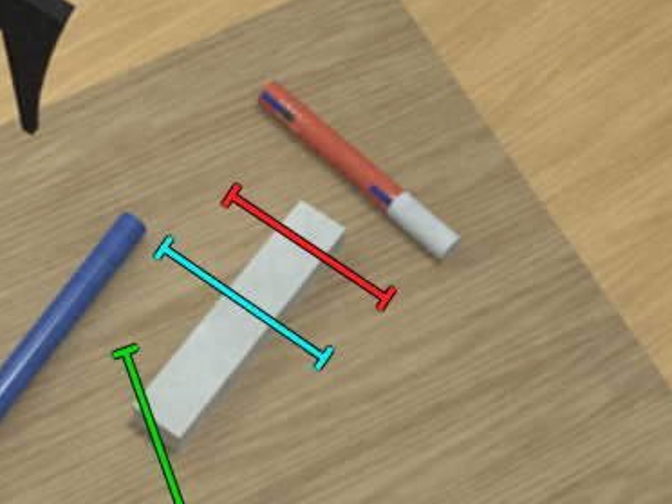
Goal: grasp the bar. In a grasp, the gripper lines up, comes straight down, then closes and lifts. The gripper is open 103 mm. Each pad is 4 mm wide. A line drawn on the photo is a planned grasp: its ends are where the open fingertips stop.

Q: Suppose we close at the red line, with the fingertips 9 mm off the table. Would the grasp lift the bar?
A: Yes
